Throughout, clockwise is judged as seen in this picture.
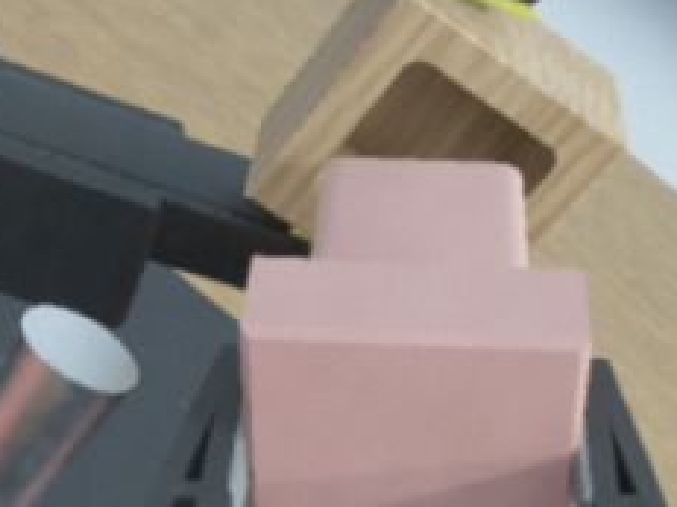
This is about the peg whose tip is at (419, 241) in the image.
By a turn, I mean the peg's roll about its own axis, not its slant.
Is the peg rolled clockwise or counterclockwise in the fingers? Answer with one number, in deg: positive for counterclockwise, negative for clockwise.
0
